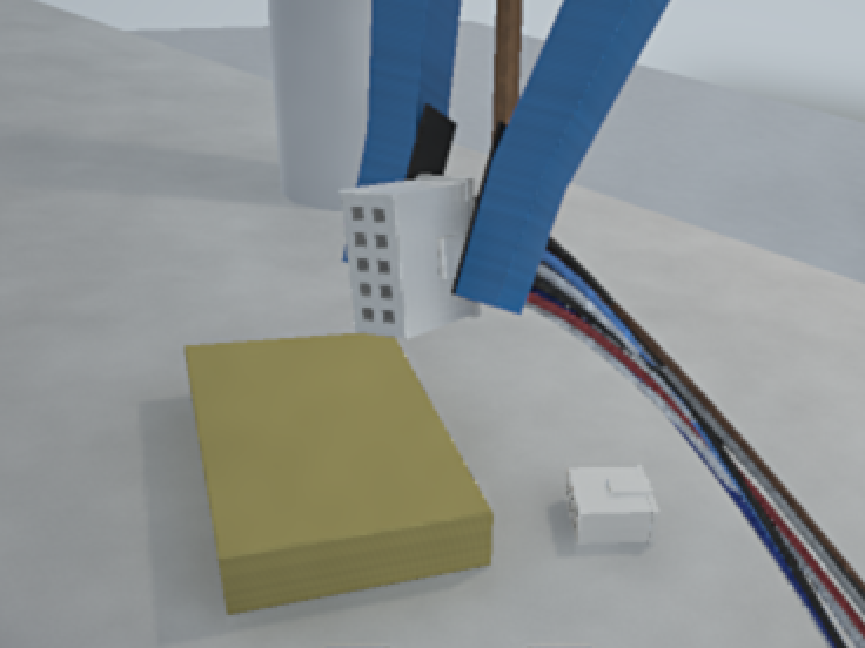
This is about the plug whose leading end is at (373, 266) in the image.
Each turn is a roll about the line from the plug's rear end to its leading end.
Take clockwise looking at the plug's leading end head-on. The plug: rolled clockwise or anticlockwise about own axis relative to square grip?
Anticlockwise
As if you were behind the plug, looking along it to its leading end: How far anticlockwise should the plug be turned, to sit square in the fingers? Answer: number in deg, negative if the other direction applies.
+9
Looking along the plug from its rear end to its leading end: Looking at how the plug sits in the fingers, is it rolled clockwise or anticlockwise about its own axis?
Clockwise
